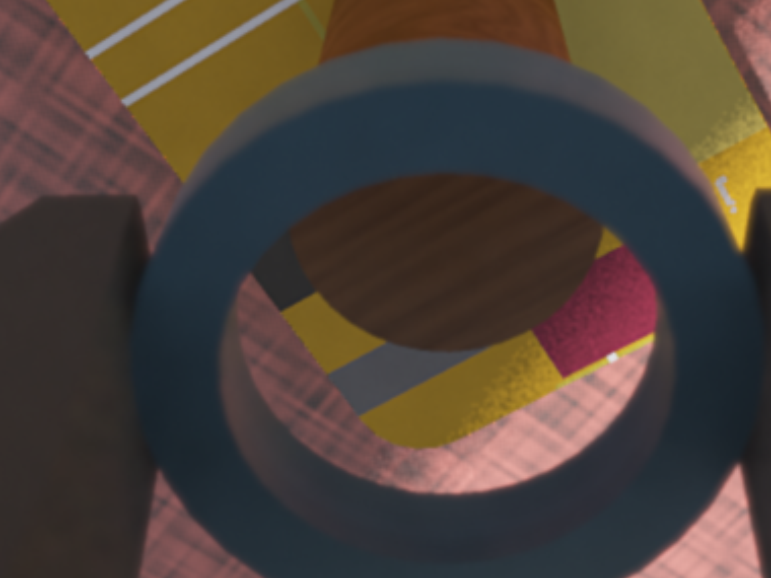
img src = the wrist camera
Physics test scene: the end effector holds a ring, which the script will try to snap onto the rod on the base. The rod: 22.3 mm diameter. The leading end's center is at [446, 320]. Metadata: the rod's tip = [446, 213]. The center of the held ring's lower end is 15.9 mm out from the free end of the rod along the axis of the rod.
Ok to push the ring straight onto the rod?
Yes. It's lined up and straight, so slide it straight on.
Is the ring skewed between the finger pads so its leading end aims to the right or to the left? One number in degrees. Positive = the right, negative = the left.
0
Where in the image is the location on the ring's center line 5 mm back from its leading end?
[447, 362]
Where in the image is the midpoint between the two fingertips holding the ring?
[446, 285]
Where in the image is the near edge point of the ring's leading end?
[443, 37]
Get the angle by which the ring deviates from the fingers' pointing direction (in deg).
14 degrees
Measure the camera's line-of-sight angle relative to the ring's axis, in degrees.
28 degrees
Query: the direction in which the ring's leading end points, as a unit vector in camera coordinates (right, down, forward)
[0.00, -0.46, 0.89]
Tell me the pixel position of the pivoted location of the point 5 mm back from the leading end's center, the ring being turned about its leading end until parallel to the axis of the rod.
[447, 362]
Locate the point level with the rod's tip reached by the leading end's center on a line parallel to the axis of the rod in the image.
[445, 212]
